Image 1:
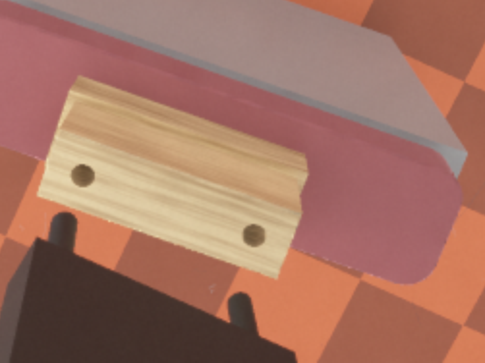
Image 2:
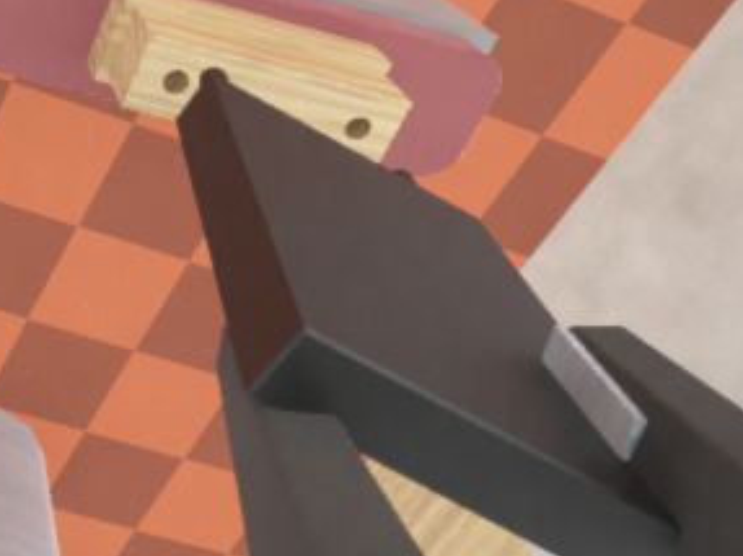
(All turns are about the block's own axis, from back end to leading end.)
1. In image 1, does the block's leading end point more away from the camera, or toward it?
away

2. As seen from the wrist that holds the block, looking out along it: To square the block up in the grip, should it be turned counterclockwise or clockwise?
counterclockwise

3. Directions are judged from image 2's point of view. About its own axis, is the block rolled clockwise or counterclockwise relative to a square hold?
clockwise

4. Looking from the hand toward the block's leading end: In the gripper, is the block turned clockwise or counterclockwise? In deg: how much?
clockwise, 27 deg

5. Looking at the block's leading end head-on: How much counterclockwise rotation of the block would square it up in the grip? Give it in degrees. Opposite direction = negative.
-27
